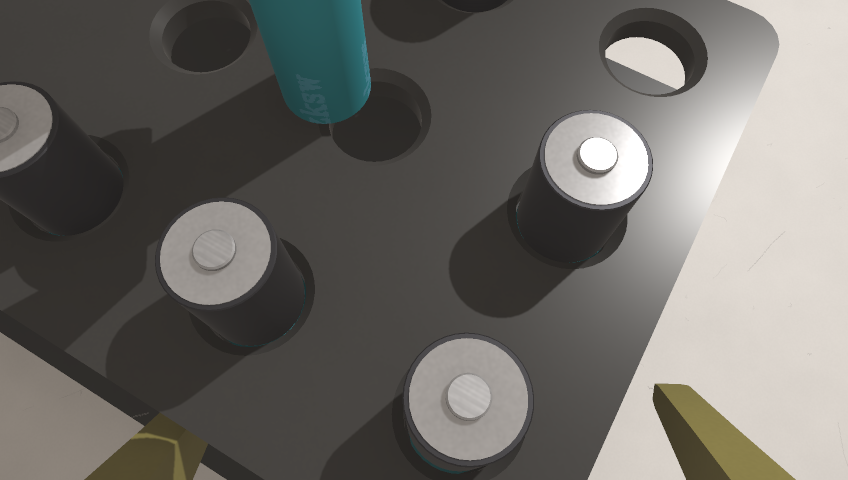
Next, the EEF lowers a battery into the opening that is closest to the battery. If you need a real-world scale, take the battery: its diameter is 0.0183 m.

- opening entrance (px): [374, 115]
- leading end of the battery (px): [326, 86]
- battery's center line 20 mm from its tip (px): [311, 20]
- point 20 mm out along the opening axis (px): [366, 52]
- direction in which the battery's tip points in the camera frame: [0.00, 0.36, 0.93]

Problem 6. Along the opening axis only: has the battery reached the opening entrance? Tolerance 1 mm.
yes
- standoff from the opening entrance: 0.2 mm
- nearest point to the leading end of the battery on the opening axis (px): [374, 115]
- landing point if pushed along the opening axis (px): [326, 87]

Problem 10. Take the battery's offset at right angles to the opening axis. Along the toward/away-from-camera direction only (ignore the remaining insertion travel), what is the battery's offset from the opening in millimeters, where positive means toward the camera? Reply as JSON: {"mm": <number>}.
{"mm": -8.6}

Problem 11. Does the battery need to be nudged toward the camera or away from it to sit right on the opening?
Toward it

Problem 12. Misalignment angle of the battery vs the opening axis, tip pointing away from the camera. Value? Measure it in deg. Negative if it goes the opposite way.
0.0
